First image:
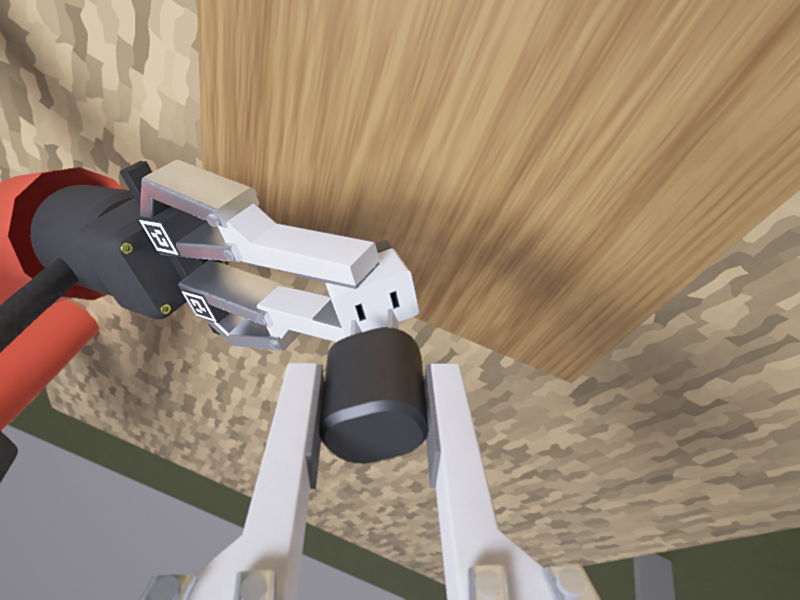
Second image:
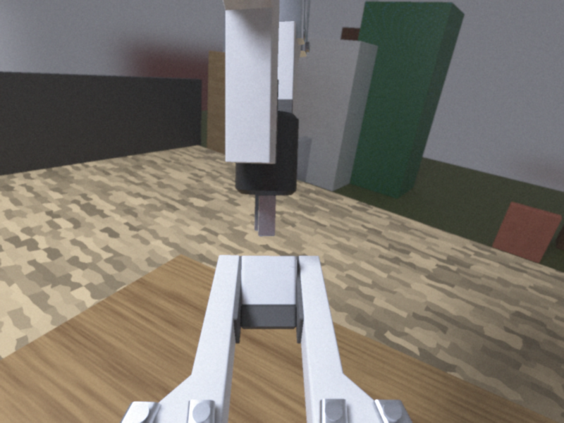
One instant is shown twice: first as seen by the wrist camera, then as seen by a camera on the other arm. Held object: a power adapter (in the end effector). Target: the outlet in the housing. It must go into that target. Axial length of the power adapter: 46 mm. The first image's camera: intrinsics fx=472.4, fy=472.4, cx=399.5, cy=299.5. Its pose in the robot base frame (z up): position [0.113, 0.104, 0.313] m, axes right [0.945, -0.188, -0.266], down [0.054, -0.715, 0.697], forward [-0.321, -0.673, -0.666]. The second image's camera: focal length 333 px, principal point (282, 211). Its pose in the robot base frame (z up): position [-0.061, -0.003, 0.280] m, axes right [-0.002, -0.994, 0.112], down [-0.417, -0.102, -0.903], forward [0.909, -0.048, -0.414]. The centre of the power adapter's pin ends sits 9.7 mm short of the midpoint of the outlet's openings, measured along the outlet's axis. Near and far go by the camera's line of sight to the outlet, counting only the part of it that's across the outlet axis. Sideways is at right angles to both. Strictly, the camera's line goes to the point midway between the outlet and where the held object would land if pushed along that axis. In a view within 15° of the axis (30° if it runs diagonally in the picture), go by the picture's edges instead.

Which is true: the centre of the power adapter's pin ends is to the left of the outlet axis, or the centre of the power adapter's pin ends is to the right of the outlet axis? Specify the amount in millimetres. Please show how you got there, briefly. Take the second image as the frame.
Tip at (264, 233), outlet at (269, 258)
Gap along the axis ≈ 9.7 mm
Pushed straight in, it lands at (263, 257)
Its miss has a component of 5.7 px left
Scale that way ≈ 2.51 px/mm
Offset = 5.7 / 2.51 = 2.3 mm
Answer: Left, 2.3 mm
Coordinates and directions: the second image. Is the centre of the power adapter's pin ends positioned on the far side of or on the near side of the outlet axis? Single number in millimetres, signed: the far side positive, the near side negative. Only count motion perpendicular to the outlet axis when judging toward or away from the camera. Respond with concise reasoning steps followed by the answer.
The second image: tip at (264, 233), outlet at (269, 258)
The first image: tip at (374, 320), outlet at (377, 306)
Let g be the gap along the axis, d the offset away from the second image's camera, and s the offset to the right in the second image
s ≈ -2.2 mm
In the second image it looks 9.8 mm out along the axis: 1.0 g - 0.05 d = 9.8
In the first image it looks -3.0 mm across the axis (right is positive): 0.99 d - 0.15 s = -3.0
Solving: g = 9.6 mm, d = -3.4 mm
Answer: -3.4
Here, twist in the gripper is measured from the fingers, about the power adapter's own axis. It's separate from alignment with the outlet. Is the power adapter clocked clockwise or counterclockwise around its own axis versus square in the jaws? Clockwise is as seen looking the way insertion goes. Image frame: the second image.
Counterclockwise
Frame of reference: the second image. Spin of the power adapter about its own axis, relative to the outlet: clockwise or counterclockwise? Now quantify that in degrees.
Counterclockwise, 9°
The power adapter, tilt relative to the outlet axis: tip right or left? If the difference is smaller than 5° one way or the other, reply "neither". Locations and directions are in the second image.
neither
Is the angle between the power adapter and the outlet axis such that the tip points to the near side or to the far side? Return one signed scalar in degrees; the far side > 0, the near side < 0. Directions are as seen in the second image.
17
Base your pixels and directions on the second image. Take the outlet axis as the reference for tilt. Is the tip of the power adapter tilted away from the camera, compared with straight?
Yes
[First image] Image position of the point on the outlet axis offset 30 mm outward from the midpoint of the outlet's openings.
(406, 360)
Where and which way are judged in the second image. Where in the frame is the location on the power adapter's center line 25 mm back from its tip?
(265, 170)
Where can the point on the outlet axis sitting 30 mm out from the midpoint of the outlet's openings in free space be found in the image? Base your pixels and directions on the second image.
(270, 186)
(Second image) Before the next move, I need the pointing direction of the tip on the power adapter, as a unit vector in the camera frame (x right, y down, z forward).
[-0.03, 0.99, 0.11]
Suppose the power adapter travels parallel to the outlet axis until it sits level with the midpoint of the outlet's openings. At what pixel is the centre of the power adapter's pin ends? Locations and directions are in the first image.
(367, 304)
